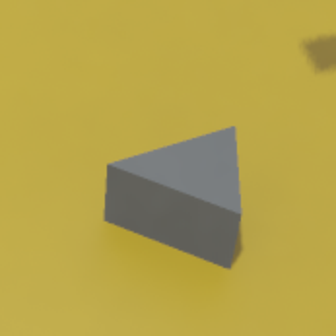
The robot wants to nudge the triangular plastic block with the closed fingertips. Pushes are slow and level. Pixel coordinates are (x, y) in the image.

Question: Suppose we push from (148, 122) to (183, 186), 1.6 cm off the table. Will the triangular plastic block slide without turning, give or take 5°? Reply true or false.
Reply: true
